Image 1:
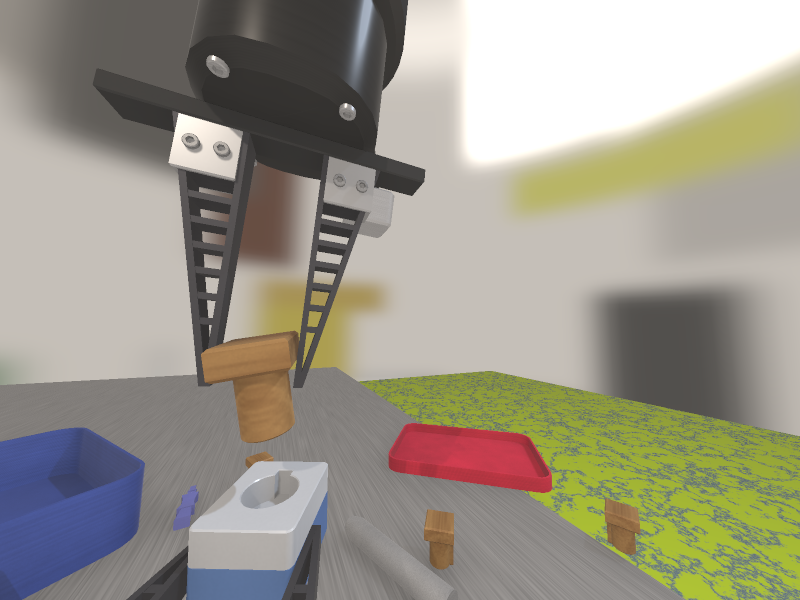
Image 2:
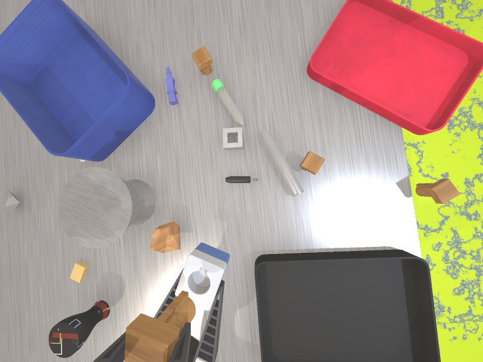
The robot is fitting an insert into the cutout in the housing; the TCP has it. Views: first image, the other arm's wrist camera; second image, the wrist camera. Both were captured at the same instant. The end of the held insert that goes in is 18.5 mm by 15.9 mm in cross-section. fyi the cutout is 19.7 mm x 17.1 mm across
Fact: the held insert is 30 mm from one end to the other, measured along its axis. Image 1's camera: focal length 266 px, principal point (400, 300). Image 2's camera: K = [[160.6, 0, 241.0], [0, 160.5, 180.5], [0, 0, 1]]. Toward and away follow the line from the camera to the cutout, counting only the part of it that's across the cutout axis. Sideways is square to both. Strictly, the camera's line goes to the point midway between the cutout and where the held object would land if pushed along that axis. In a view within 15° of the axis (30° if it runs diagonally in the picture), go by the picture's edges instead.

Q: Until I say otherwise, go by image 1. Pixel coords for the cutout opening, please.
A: (270, 489)
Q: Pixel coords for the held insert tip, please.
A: (269, 430)
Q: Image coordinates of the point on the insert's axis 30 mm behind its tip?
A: (256, 339)
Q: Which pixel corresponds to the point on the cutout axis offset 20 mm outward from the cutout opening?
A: (272, 427)
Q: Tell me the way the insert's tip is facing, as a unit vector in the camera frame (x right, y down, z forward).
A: [0.12, 0.99, 0.02]
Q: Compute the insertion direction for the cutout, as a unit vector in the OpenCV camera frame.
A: [0.00, 1.00, -0.06]
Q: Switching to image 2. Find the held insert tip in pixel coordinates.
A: (184, 307)
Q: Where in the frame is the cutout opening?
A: (198, 282)
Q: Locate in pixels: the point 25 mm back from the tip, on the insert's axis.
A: (152, 350)
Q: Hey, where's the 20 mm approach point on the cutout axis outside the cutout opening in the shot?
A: (186, 303)
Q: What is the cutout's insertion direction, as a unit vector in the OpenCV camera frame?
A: [0.12, 0.00, 0.99]
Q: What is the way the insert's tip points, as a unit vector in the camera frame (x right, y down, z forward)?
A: [0.26, -0.04, 0.96]
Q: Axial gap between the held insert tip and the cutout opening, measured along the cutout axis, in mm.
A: 20.0 mm
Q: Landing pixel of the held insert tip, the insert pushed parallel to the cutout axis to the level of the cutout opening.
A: (197, 285)
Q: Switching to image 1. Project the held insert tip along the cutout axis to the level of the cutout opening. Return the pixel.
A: (267, 493)
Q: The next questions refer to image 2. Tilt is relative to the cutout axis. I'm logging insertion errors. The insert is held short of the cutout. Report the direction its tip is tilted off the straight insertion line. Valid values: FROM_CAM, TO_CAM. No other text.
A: TO_CAM
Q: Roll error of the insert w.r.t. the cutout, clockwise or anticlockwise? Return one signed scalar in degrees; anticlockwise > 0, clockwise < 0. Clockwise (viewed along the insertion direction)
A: 15
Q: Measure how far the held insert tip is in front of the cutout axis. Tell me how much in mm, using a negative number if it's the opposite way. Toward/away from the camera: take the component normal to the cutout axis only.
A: -2.2
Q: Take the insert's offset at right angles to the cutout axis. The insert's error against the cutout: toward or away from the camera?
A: Away
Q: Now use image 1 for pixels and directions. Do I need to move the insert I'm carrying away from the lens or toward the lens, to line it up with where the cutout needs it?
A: I need to move it away from the lens.
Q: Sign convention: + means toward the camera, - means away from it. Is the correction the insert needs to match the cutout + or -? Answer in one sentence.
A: The correction is -.
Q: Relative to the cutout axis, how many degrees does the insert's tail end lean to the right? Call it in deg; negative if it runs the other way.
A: -8
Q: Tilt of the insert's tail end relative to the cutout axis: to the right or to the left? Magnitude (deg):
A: left, 8°
